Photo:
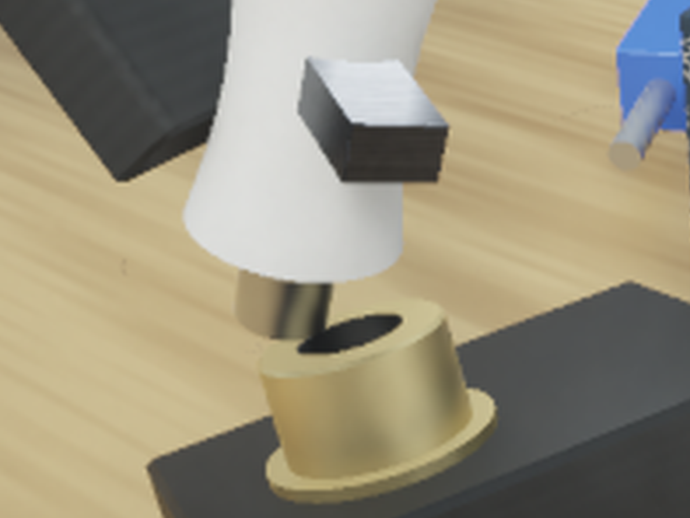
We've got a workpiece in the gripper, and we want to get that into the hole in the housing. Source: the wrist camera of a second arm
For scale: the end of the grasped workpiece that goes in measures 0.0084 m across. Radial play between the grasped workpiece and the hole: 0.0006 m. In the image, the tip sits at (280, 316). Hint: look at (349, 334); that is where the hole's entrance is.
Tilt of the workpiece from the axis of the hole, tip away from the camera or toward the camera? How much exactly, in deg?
19° away
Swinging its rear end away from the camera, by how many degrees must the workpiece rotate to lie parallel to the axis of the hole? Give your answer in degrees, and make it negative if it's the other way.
19
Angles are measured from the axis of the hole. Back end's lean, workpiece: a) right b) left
a
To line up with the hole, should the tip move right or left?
Right
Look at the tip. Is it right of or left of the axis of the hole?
Left
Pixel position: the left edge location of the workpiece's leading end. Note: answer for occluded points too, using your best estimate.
(234, 315)
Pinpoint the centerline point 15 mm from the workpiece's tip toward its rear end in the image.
(305, 163)
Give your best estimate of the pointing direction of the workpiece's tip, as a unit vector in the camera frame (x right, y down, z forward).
[-0.20, 0.88, 0.43]
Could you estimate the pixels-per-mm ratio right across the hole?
11.3
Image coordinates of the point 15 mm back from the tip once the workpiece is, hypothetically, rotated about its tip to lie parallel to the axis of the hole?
(230, 154)
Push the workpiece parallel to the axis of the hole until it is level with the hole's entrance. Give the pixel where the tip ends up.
(291, 354)
